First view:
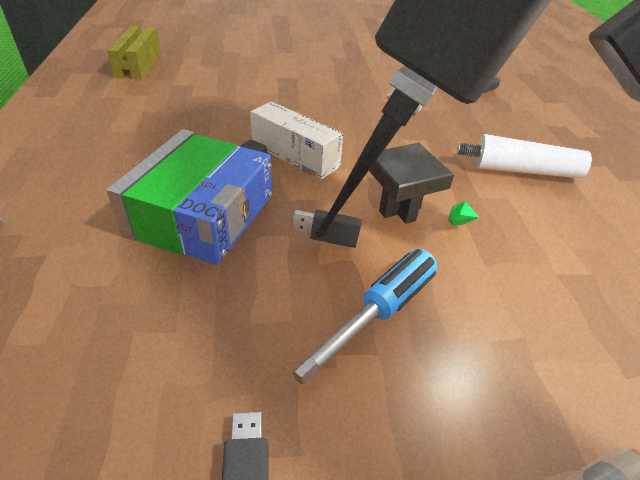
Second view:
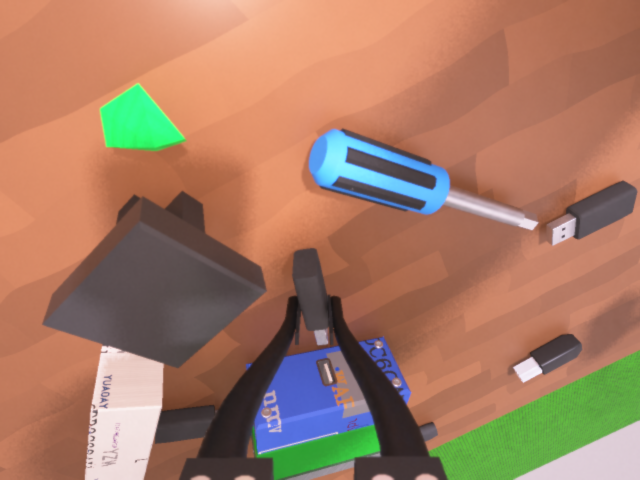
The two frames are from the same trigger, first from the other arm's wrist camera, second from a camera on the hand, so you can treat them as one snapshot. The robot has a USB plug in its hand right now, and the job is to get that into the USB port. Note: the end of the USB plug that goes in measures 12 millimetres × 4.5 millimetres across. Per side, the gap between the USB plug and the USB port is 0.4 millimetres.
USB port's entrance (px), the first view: x=246, y=210
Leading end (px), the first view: x=293, y=219
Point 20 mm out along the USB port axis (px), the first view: x=276, y=219
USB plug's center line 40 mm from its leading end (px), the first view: x=358, y=233
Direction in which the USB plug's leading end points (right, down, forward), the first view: [-0.98, -0.21, 0.02]
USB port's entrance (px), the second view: x=326, y=371
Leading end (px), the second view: x=322, y=333
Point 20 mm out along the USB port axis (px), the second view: x=329, y=346
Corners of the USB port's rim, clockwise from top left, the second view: x=317, y=361, x=327, y=359, x=335, y=382, x=325, y=384
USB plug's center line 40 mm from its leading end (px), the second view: x=305, y=263
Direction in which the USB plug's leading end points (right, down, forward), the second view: [0.16, 0.79, 0.59]
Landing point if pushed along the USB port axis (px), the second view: x=318, y=373
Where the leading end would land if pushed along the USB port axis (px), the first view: x=249, y=207
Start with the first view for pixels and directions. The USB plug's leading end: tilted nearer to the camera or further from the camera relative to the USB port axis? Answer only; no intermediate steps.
Nearer
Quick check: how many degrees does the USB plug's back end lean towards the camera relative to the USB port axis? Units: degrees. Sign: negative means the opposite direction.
-12
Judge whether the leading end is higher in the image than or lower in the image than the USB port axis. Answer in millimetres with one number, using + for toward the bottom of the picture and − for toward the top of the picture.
-2.7
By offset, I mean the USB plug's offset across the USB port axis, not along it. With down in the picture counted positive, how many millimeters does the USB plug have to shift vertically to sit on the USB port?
2.7 mm
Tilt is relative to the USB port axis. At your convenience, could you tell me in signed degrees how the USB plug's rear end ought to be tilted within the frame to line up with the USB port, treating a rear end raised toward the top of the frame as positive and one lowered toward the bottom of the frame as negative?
-4°
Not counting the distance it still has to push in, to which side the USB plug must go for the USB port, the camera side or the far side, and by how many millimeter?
To the camera side, 2.9 mm.
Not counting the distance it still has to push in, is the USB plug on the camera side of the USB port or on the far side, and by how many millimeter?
On the far side, 2.9 mm.
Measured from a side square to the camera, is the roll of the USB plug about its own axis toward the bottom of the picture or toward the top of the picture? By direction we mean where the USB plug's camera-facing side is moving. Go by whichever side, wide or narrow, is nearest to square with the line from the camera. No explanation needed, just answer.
Down
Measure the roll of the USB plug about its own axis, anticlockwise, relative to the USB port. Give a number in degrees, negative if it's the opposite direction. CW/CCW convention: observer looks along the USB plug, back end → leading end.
-15
